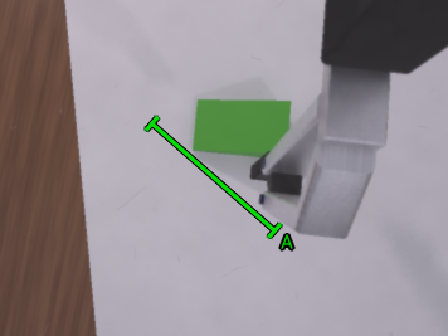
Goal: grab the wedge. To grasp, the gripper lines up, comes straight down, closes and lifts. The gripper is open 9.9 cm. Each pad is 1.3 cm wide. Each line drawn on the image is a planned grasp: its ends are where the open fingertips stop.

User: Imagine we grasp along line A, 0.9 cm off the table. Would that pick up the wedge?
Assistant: No.
